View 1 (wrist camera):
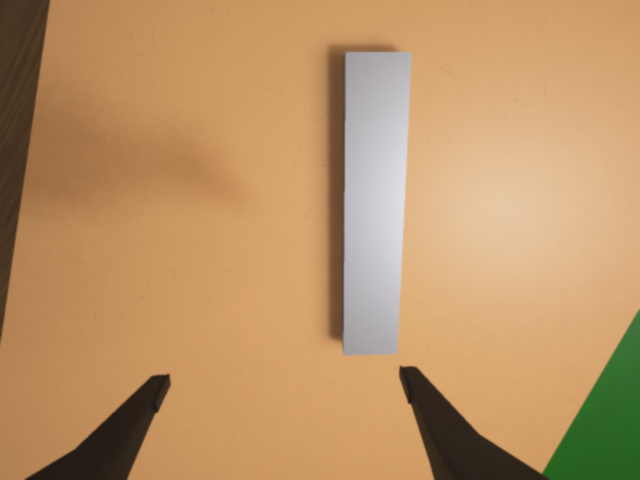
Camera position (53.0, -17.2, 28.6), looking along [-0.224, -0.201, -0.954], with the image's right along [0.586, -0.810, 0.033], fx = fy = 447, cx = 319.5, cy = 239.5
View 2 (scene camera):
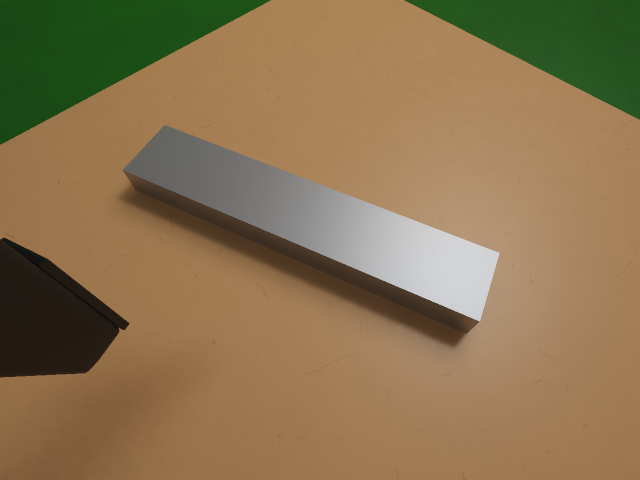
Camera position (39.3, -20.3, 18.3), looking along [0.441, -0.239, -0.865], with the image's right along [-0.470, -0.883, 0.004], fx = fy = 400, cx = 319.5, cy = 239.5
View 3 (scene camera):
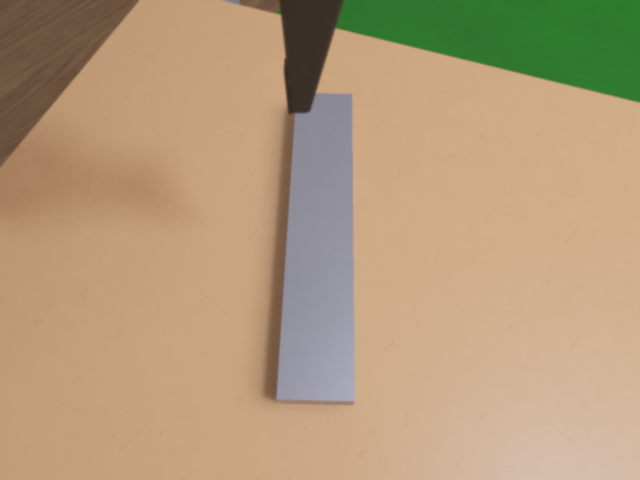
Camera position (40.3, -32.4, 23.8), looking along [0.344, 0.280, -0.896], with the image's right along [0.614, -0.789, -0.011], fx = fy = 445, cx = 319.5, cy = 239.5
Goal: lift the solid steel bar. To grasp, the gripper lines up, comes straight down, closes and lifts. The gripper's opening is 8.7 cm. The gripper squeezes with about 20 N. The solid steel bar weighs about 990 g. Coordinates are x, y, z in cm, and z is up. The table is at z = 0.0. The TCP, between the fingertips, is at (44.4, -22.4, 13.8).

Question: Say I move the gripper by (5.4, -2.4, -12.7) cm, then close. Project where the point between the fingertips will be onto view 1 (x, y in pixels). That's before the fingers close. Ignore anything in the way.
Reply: (372, 215)

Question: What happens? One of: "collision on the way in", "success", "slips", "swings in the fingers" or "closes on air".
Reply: success

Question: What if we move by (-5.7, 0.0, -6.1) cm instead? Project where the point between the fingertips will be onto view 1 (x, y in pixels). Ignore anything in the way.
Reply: (229, 384)

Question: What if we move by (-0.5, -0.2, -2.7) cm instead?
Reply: (285, 348)
